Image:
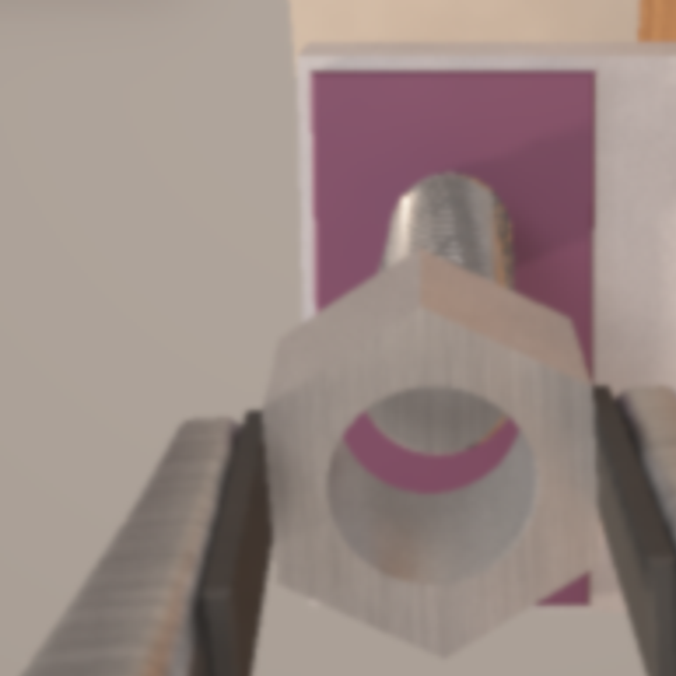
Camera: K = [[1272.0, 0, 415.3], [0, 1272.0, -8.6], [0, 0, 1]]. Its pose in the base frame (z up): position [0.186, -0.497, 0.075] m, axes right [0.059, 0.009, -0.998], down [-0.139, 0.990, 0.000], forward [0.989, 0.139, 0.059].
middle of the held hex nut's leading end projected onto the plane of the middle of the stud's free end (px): (434, 359)
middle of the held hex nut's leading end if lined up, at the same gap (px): (432, 431)
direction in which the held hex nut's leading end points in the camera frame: [-0.01, -0.14, 0.99]
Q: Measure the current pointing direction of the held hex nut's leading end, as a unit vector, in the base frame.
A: [1.00, 0.00, 0.06]
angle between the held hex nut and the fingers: 1°
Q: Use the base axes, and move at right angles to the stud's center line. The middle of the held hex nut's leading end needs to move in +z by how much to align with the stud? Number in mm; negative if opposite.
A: 0
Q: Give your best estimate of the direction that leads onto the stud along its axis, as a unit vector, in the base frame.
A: [1.00, 0.00, 0.00]
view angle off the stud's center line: 25°
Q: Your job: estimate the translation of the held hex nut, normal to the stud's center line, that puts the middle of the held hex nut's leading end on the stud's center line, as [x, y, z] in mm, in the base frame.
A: [0.0, 2.9, -0.2]
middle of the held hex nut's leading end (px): (430, 406)
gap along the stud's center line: 12 mm
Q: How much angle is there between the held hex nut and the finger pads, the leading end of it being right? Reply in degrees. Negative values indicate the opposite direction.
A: 1
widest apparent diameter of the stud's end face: 150 px
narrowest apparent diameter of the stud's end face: 140 px
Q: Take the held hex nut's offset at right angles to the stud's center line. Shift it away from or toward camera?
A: Away
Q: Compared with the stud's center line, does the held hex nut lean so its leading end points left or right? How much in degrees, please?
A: left, 4°
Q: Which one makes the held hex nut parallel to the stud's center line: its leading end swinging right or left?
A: right
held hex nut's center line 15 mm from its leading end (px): (432, 476)
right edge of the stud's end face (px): (511, 390)
